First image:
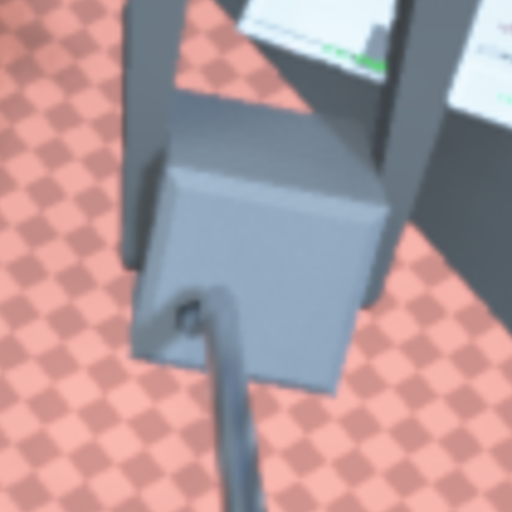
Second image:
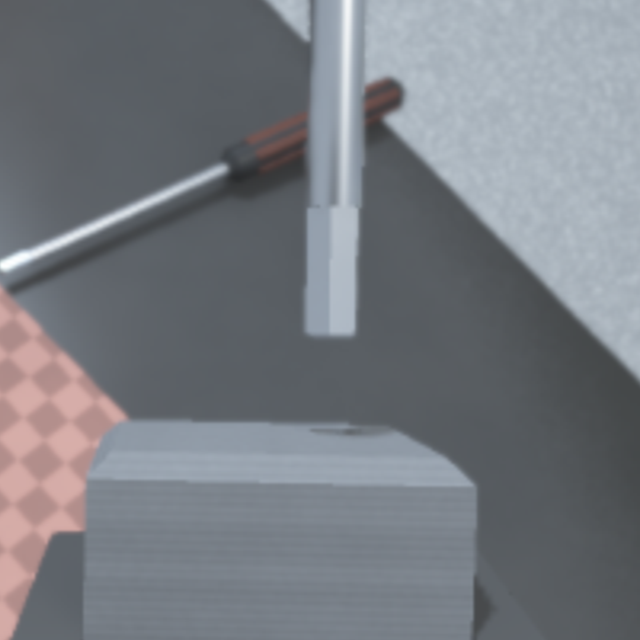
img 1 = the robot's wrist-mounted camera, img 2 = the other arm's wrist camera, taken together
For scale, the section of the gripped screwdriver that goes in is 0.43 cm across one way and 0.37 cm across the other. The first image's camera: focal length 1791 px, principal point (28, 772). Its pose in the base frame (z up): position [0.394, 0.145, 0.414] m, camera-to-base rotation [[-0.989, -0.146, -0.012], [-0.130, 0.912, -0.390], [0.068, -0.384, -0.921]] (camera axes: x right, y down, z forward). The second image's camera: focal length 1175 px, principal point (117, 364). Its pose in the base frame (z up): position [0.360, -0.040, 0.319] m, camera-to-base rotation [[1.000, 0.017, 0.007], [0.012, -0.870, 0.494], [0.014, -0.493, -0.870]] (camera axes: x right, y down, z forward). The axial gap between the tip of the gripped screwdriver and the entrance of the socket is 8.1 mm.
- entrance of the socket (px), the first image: (193, 319)
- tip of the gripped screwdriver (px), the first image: (217, 300)
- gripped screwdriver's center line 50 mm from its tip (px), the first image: (237, 462)
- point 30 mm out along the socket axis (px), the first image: (194, 415)
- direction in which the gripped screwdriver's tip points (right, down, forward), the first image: [0.05, -0.53, 0.85]
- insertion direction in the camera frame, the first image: [0.07, -0.56, 0.83]
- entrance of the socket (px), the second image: (337, 431)
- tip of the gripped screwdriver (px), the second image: (330, 336)
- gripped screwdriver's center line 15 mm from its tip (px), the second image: (334, 142)
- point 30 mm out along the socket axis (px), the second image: (347, 69)
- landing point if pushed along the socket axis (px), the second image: (327, 438)
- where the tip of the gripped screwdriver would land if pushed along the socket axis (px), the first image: (216, 277)
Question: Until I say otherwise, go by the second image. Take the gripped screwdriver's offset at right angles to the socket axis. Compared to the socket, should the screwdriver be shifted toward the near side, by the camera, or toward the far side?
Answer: Toward the far side, 5.9 mm.
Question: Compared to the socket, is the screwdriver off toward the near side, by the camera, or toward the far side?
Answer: Toward the near side, 5.9 mm.
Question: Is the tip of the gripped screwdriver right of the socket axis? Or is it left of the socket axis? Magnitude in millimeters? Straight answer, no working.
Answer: left, 0.8 mm
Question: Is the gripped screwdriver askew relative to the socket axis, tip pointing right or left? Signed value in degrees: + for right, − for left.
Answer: 0.4
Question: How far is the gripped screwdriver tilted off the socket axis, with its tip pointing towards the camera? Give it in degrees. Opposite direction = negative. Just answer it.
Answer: -2.4
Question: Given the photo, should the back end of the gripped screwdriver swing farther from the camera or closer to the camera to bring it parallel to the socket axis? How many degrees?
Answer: farther, 2.4°
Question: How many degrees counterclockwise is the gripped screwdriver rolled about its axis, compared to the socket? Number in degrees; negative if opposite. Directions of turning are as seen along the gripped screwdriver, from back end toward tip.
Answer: -12.2
